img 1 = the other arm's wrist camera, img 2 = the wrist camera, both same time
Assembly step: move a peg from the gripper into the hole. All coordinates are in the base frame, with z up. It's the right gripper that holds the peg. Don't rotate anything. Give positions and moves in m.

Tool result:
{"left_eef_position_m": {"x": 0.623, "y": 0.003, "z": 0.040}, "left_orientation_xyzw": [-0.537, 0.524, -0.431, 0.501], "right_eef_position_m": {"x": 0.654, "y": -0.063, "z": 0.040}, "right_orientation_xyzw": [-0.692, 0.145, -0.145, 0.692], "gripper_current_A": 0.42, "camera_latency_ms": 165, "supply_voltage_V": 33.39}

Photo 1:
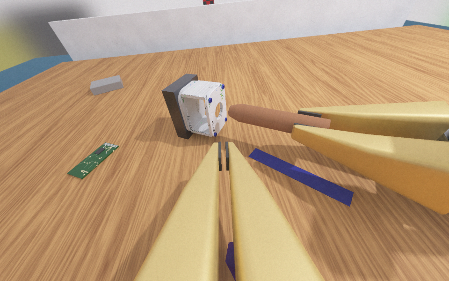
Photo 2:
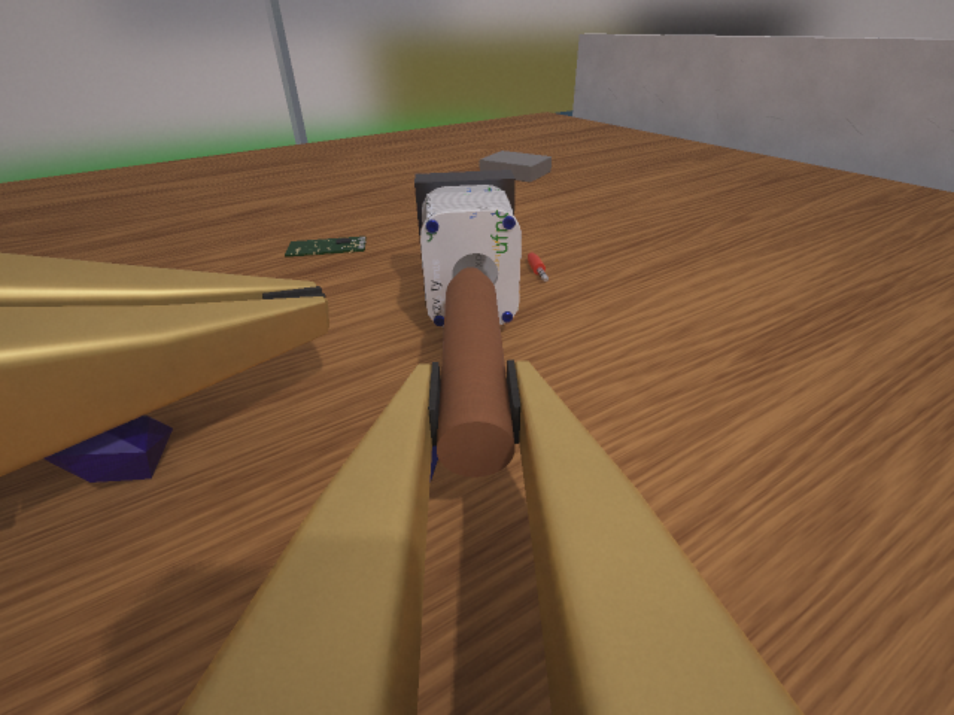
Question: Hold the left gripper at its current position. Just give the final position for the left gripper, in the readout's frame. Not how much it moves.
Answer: {"x": 0.623, "y": 0.003, "z": 0.040}
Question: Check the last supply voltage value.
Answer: 33.39 V
